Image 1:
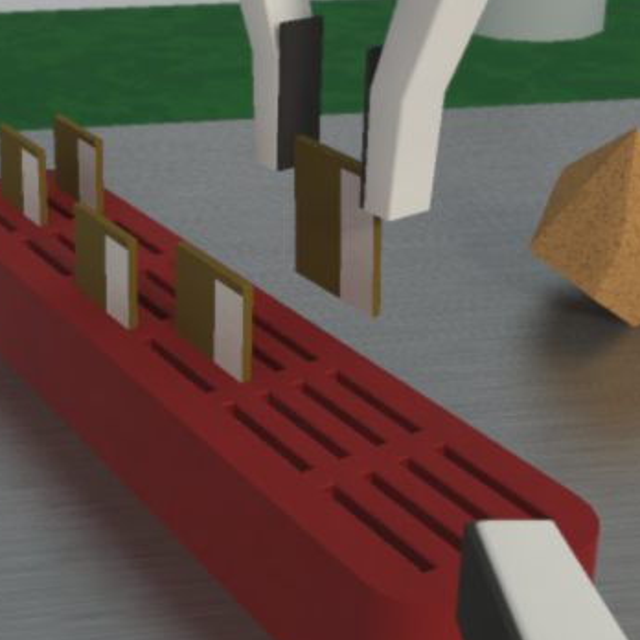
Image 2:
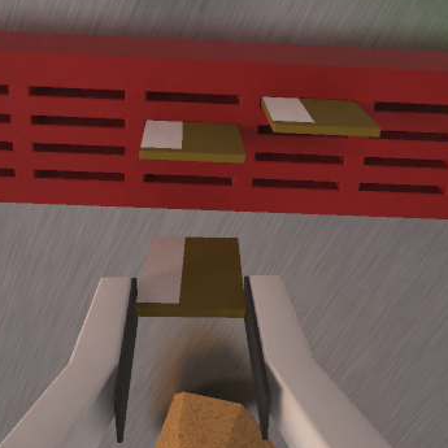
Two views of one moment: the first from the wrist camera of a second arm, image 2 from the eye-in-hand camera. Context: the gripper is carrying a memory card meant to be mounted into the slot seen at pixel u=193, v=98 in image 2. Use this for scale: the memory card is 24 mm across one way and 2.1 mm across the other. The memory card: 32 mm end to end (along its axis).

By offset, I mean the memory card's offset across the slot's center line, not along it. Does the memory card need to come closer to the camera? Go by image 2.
Yes.
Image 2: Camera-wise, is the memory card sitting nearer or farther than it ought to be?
farther
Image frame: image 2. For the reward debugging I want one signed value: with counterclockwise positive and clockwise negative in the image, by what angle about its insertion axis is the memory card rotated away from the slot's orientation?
3°
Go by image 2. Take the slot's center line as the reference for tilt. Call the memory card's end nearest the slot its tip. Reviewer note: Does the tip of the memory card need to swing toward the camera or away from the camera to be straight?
The tip needs to swing 5° toward the camera.
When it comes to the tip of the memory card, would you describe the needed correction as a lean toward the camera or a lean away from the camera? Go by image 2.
Toward
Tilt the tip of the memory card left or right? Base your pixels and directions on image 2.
Left
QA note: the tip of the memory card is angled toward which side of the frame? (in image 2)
Right
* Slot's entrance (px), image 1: (177, 362)
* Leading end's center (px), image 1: (336, 293)
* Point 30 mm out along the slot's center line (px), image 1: (177, 218)
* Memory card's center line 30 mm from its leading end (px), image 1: (336, 162)
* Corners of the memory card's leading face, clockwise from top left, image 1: (295, 272), (303, 269), (380, 315), (372, 319)
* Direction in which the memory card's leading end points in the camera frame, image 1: [0.06, 0.92, 0.39]
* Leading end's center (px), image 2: (194, 240)
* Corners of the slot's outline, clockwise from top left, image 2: (146, 91), (240, 96), (240, 105), (145, 101)
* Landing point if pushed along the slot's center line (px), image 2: (194, 232)
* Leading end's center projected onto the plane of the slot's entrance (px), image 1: (335, 311)
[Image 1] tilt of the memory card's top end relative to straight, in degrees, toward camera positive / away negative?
+5°
